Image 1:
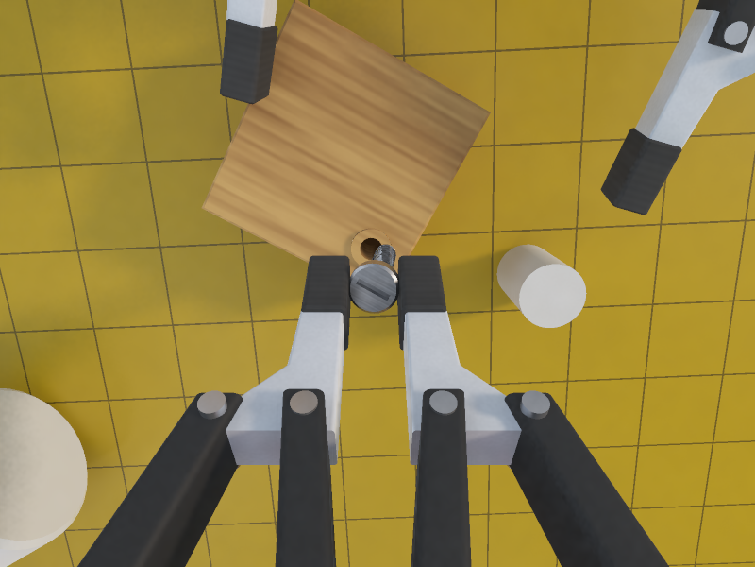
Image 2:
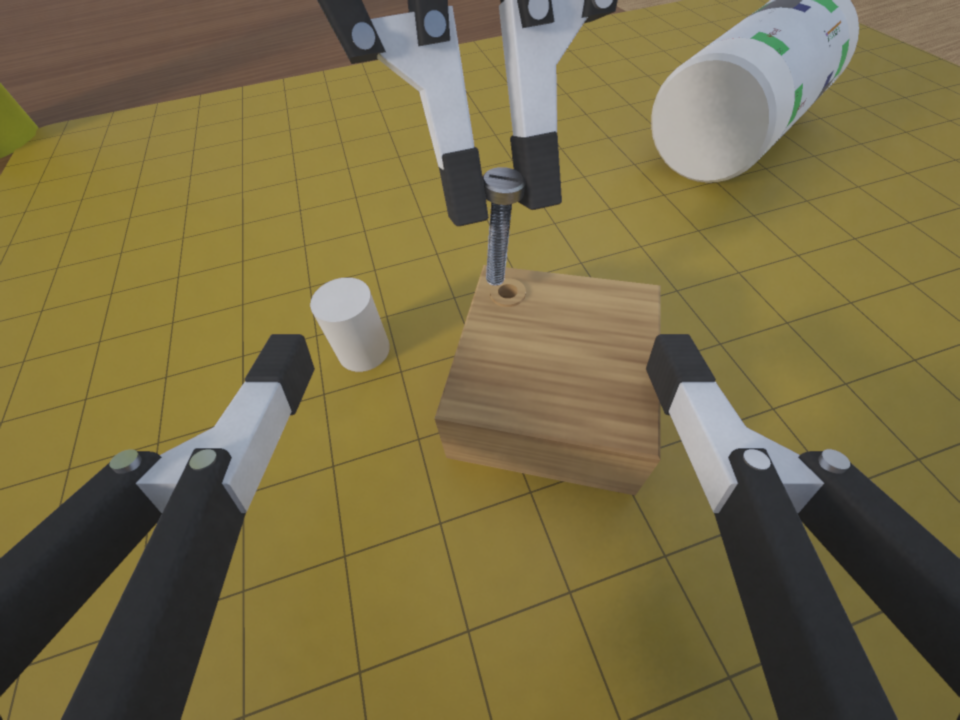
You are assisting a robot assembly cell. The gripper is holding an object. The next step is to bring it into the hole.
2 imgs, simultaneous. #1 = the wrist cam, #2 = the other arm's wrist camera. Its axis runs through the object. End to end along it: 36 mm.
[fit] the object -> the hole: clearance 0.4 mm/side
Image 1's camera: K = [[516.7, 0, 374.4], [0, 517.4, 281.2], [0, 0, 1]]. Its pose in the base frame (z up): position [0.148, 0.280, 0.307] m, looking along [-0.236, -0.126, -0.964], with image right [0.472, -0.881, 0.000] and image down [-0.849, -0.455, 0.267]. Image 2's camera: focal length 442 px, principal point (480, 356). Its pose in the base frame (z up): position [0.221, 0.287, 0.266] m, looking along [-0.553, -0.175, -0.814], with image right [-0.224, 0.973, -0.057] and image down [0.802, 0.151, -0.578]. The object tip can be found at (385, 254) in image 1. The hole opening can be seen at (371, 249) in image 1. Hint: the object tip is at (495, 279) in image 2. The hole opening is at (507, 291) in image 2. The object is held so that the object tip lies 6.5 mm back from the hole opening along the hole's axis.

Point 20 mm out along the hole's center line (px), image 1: (370, 265)
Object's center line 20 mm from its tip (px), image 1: (379, 271)
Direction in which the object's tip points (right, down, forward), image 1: [0.10, -0.27, 0.96]
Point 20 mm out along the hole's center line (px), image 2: (507, 244)
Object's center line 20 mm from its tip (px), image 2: (499, 228)
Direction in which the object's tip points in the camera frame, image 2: [-0.04, 0.60, 0.80]
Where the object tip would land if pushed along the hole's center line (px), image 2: (495, 293)
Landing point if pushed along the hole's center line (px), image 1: (385, 249)
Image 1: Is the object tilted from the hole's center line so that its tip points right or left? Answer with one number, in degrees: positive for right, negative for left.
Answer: 6
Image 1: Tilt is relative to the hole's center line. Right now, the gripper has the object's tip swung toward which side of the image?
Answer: Right
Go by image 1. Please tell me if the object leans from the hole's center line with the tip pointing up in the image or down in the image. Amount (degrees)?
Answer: 0 degrees
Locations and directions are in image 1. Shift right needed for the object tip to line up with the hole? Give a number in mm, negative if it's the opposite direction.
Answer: -4
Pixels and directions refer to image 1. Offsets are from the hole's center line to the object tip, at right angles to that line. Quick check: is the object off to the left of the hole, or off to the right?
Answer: It's off to the right.
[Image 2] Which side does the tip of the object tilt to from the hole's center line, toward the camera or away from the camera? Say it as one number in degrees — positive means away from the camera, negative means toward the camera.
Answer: -2
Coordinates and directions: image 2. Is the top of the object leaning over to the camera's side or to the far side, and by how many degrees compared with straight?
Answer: To the far side, 2 degrees.
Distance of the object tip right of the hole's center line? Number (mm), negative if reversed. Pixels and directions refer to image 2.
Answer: -4
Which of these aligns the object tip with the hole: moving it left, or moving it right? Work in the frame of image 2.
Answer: Right
